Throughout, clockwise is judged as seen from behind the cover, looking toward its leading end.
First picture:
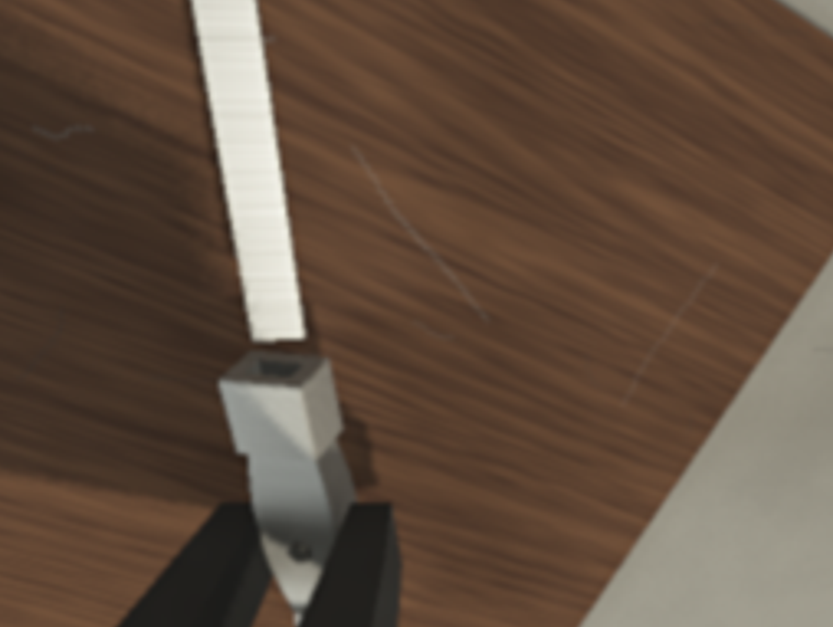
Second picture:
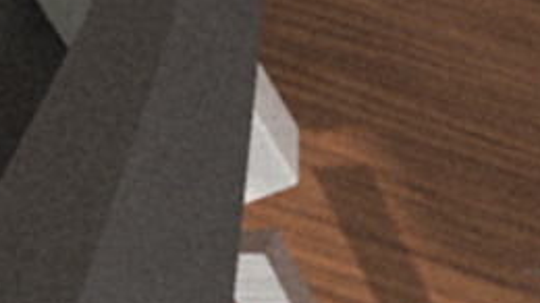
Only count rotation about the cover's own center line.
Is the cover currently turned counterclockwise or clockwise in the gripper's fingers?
Counterclockwise
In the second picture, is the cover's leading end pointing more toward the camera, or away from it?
Away
